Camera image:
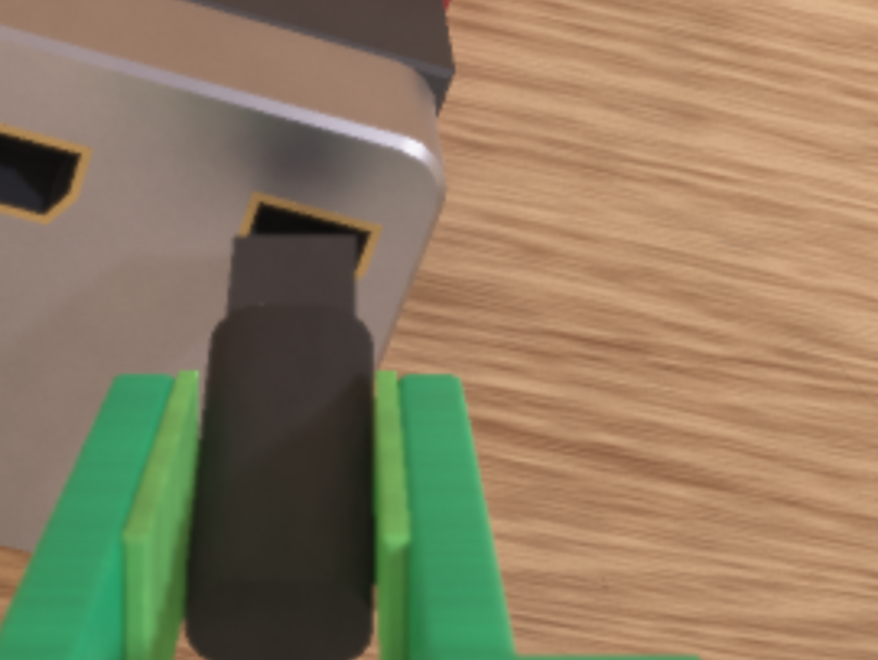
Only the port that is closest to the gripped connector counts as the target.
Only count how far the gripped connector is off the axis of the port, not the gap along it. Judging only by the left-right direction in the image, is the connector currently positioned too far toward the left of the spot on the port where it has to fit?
Yes

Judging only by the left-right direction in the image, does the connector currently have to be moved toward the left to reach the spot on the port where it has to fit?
No

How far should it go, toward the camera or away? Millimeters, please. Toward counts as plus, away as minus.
-4.9 mm

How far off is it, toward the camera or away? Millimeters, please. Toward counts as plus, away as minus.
+4.9 mm

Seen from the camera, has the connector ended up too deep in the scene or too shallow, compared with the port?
Too shallow

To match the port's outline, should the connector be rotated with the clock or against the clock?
with

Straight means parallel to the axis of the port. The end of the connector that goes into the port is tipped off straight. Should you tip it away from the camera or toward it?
away

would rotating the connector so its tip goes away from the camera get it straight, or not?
yes
